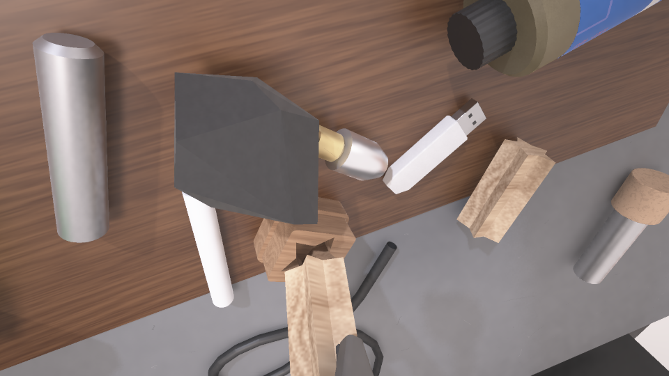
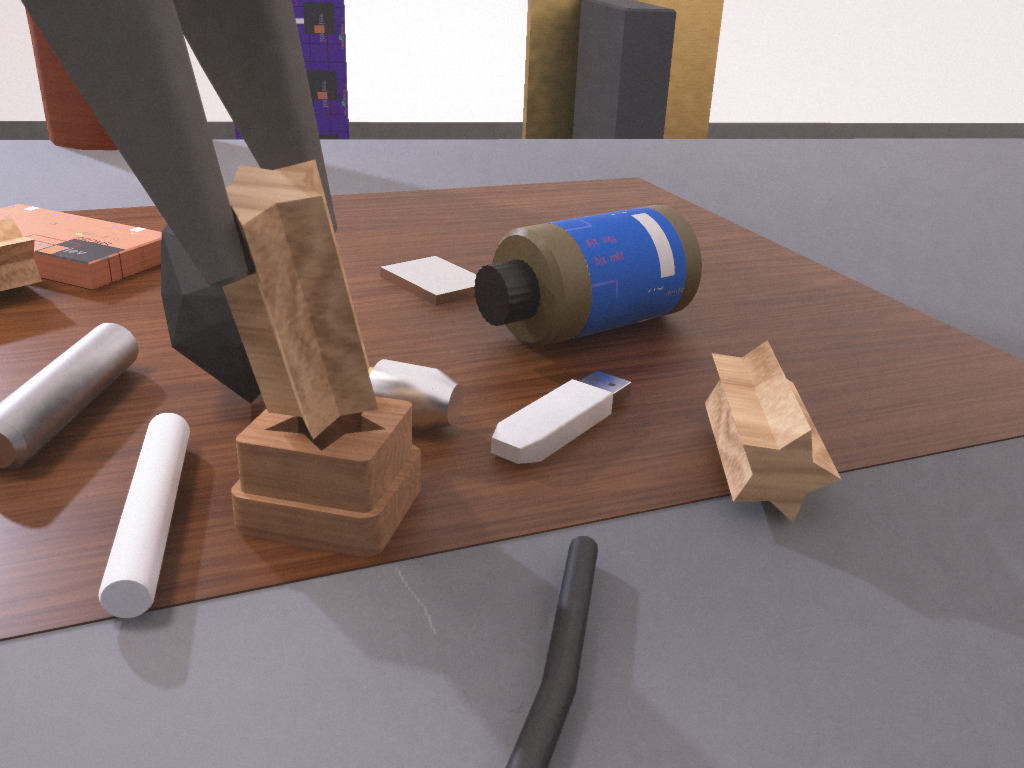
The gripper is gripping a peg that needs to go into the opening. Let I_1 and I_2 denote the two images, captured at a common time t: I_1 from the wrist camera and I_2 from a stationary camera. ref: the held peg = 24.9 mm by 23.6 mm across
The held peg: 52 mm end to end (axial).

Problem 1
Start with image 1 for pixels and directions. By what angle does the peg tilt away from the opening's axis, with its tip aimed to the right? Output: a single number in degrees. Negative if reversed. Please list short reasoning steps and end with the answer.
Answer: Tip at (316, 268)
30 mm back along its center line: (325, 344)
If it were straight, that would be at (342, 333)
The difference has a component of 20.5 px to the left
At about 2.86 px/mm, that's 20.5 / 2.86 = 7.2 mm
Its tail end leans asin(7.2 / 30) = 14° that way, so its tip points to the right
Answer: +14
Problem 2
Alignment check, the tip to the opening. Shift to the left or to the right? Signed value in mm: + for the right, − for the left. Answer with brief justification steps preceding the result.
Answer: Tip at (316, 268), opening at (312, 259)
Gap along the axis ≈ 5.4 mm
Pushed straight in, it lands at (312, 259)
Its miss has a component of 0.3 px to the right
Scale that way ≈ 2.38 px/mm
Offset = 0.3 / 2.38 = 0.1 mm
Answer: -0.1
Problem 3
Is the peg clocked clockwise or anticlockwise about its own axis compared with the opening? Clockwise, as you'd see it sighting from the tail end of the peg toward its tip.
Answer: Clockwise
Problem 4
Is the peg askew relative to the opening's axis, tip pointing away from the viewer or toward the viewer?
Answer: Toward
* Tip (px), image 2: (326, 398)
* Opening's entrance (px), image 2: (327, 420)
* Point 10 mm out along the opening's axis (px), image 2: (325, 380)
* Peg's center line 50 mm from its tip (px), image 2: (265, 198)
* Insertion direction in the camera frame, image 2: [-0.04, 0.90, 0.43]
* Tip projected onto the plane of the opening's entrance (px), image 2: (328, 420)
